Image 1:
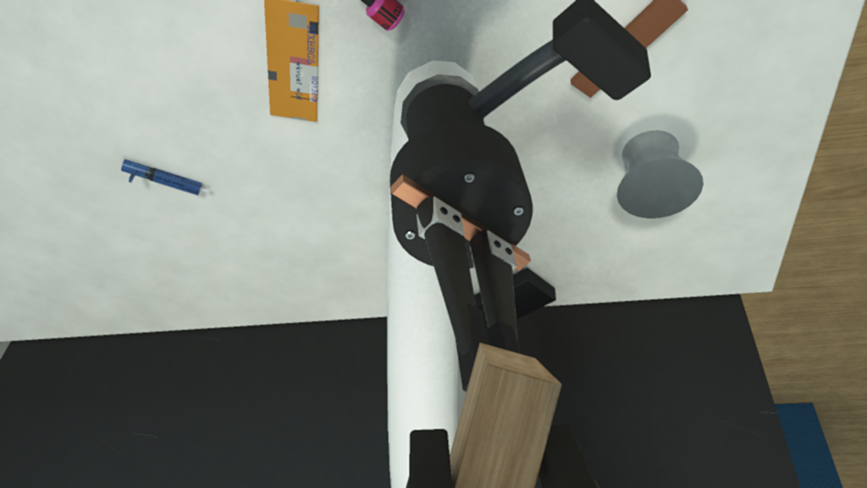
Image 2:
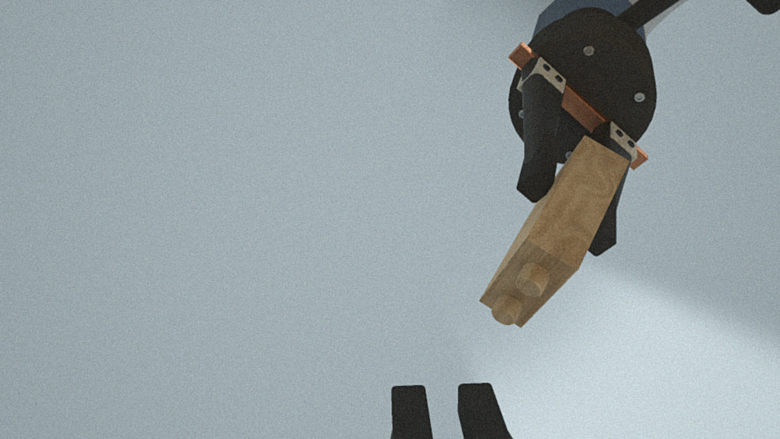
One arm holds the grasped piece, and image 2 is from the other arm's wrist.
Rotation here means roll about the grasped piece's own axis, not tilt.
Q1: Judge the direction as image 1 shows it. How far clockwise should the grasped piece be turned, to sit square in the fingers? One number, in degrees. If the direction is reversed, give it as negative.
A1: -17
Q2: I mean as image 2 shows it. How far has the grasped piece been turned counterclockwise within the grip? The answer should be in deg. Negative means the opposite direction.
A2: +17
